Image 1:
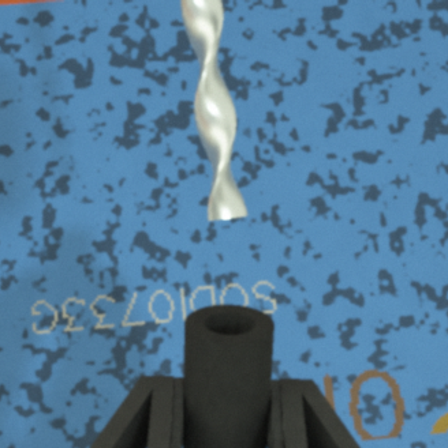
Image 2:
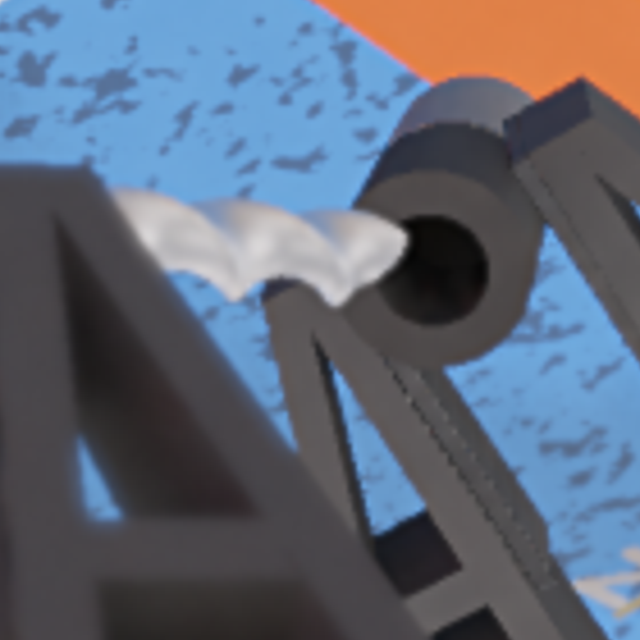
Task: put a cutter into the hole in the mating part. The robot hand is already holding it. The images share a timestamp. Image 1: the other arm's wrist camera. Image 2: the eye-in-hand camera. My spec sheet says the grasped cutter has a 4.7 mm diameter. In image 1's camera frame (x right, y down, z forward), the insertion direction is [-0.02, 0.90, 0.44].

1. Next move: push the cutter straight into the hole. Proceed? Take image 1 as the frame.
Not yet. Swing the cutter's rear end 9 degrees to the right and 19 degrees toward the viewer, pivoting on its leading end. Move the cutter 0.0006 m to the right and 0.0036 m toward the viewer. Then push it straight in.
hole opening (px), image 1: (229, 323)
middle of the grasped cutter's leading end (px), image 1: (227, 218)
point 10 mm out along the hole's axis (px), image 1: (232, 244)
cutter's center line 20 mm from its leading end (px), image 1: (206, 42)
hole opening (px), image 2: (431, 270)
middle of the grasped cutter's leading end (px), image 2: (366, 259)
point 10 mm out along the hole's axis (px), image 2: (416, 308)
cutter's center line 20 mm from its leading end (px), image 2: (192, 246)
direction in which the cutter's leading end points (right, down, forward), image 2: [0.53, 0.11, 0.84]
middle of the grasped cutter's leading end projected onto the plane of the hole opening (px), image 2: (386, 217)
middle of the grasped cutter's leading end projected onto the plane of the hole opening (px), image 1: (224, 310)
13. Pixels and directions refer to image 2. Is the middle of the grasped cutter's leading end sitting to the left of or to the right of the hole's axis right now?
left
